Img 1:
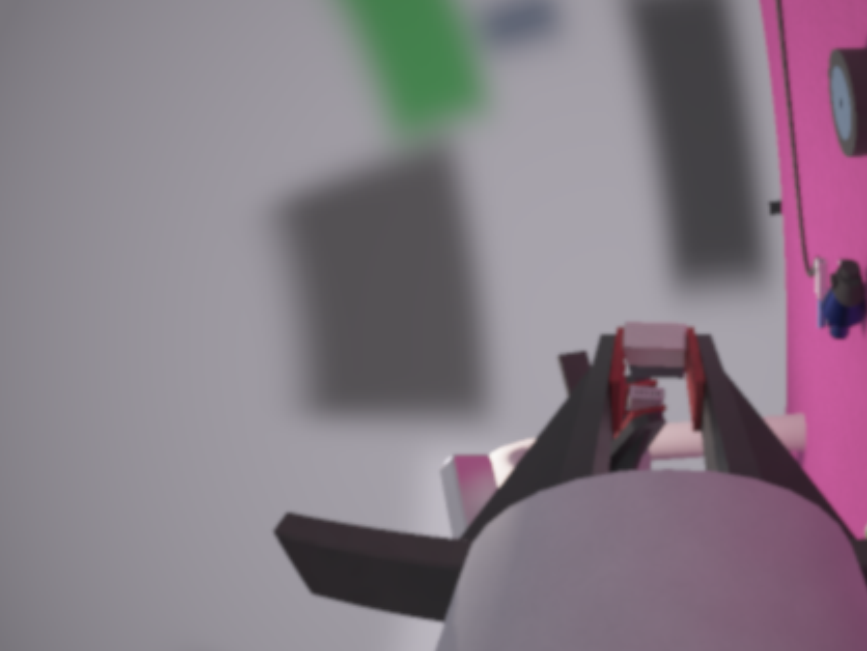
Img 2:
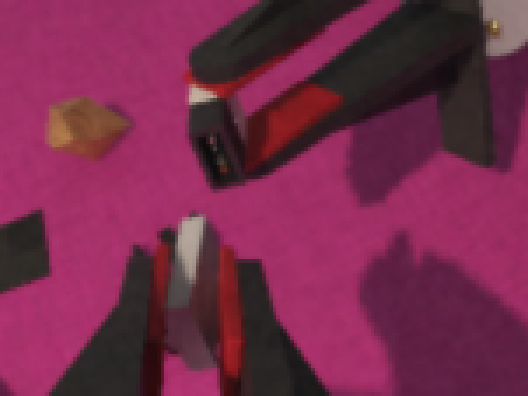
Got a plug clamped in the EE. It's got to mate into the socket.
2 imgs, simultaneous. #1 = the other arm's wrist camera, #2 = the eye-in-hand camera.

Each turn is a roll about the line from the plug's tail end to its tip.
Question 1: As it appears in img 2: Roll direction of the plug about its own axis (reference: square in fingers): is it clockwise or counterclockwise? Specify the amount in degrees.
Counterclockwise, 21°

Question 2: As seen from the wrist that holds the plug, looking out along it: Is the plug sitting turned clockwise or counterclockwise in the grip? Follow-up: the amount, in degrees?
Counterclockwise, 21°

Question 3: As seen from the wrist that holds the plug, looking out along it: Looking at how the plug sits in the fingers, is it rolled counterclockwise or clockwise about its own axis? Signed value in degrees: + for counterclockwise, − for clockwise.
21

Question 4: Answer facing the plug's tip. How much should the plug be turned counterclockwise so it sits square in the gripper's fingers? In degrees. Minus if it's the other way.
21
